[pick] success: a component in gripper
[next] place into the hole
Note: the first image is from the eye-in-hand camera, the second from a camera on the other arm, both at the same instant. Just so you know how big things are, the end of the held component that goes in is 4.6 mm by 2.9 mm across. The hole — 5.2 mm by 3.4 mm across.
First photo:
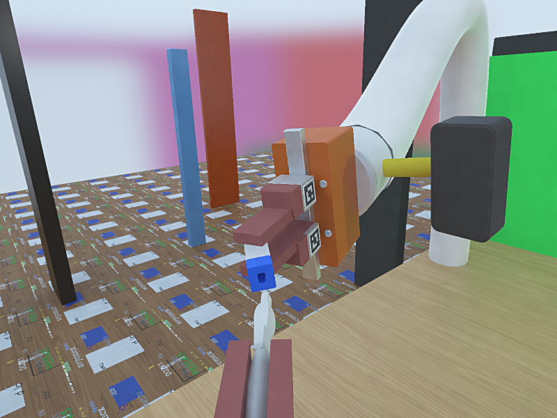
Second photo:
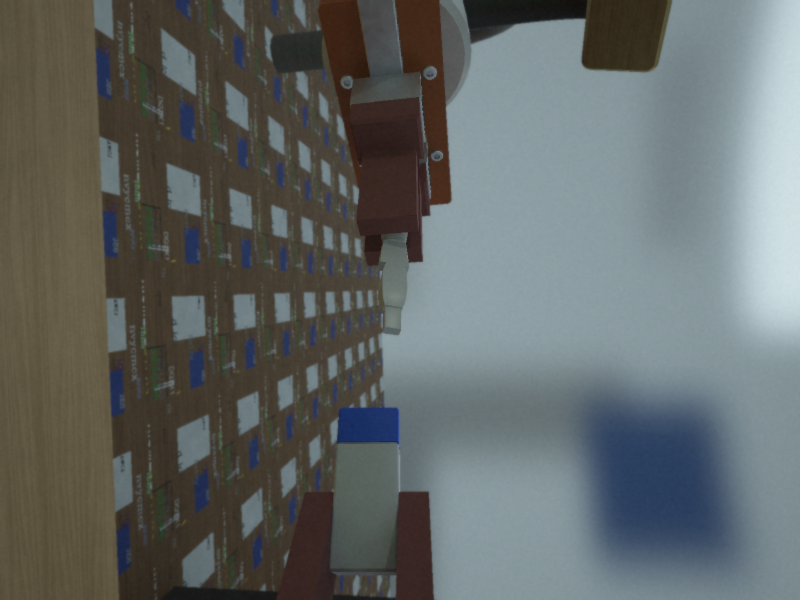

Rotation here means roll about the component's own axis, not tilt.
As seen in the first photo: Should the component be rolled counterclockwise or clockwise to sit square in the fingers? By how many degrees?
Clockwise, 19 deg

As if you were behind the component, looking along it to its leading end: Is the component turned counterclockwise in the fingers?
Yes

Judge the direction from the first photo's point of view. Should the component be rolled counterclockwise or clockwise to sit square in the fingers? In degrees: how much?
Clockwise, 19 deg
